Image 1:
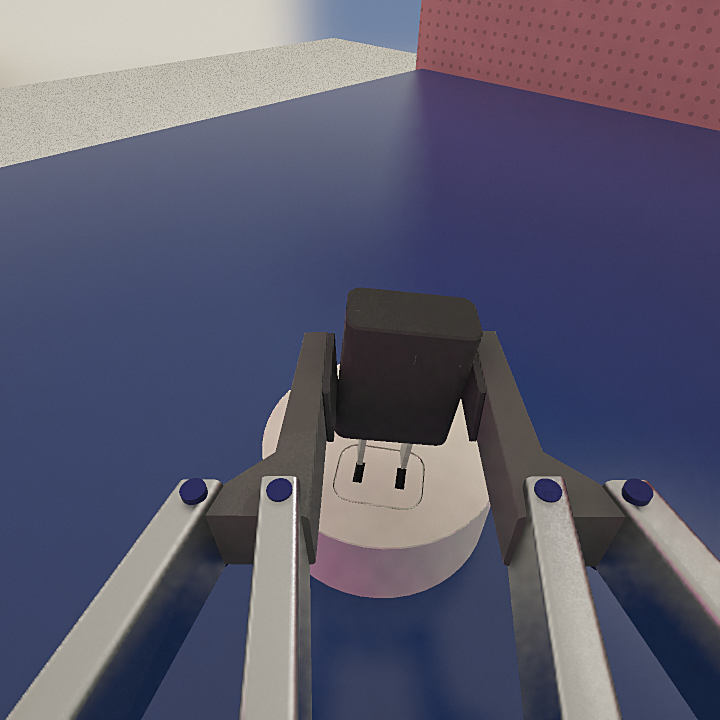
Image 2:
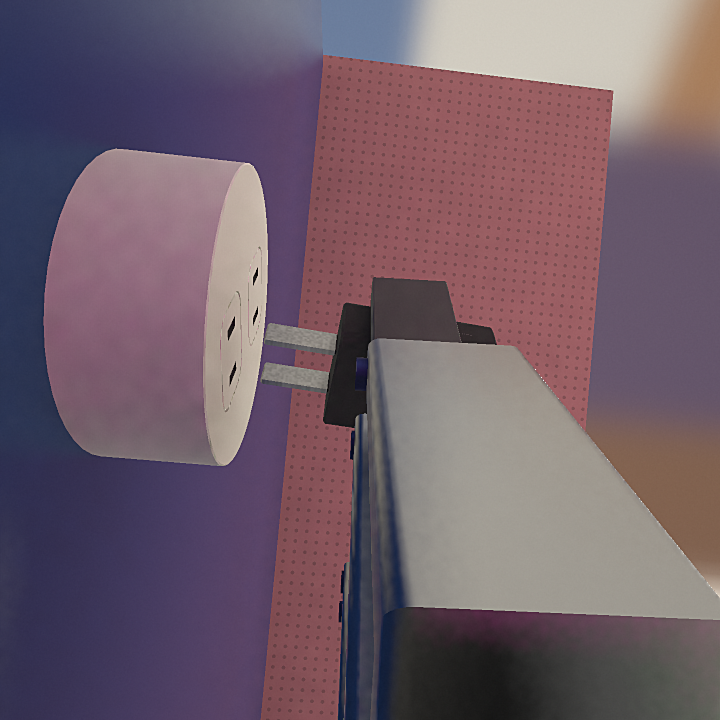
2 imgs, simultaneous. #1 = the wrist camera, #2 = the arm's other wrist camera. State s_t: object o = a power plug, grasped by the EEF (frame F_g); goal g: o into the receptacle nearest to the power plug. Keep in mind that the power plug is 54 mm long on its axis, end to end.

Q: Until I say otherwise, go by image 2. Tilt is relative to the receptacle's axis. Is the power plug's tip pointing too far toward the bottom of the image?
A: No

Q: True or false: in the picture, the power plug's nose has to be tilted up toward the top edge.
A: False

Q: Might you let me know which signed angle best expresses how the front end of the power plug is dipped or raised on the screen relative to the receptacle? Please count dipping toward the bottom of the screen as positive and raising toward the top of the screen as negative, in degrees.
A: -4°

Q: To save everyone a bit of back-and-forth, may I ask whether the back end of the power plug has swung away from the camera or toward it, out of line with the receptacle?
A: Away

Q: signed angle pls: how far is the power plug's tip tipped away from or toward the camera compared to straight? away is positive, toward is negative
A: -3°
